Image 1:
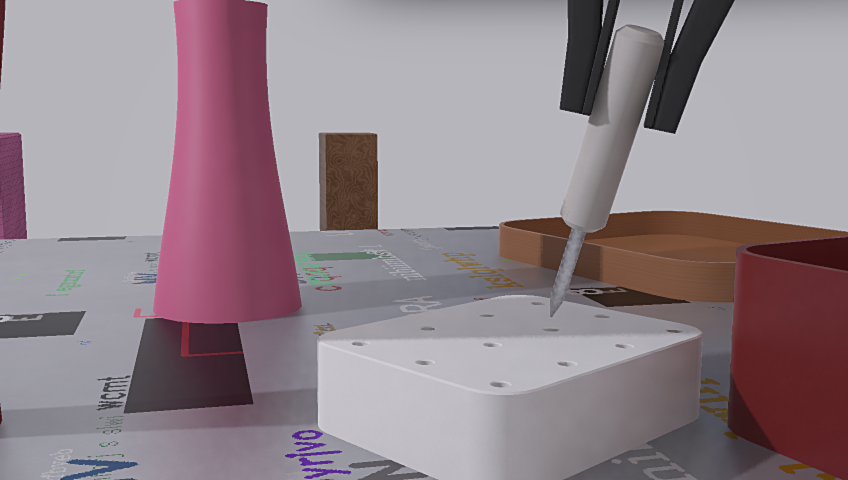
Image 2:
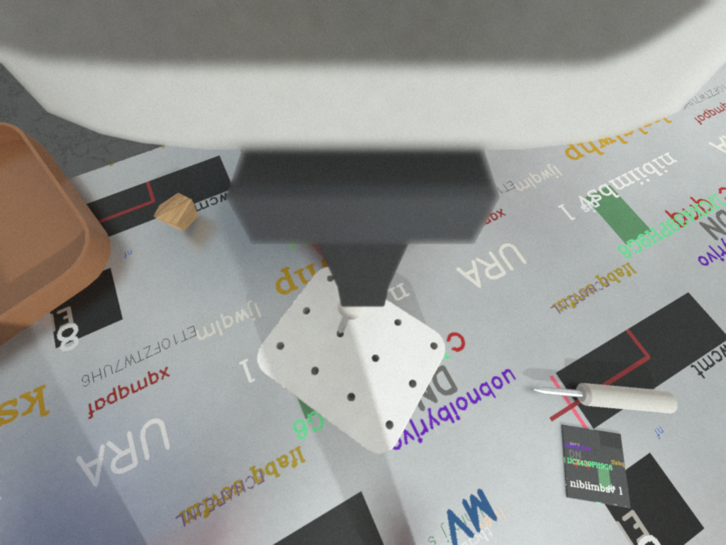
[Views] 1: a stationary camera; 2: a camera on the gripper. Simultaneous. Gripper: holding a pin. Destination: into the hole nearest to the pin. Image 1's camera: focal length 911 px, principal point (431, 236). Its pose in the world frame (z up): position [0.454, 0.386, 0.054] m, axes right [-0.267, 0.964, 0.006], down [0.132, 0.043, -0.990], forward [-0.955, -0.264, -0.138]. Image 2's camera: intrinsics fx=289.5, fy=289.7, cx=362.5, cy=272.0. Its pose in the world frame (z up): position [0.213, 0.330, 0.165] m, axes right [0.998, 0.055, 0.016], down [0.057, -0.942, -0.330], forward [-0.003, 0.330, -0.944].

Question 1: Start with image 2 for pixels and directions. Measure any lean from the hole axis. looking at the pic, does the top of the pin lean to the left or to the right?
right

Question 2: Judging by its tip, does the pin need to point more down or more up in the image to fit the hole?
up
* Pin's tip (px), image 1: (551, 316)
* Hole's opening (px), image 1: (550, 329)
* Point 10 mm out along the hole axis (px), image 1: (551, 295)
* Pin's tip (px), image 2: (339, 332)
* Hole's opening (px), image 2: (340, 333)
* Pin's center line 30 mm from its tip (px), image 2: (350, 308)
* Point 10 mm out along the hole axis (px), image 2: (338, 331)
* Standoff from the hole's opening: 3.7 mm
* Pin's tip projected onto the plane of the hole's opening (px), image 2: (340, 333)
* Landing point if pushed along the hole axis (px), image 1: (550, 329)

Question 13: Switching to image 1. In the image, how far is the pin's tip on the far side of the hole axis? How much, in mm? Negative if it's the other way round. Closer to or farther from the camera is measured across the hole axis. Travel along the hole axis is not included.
0.0
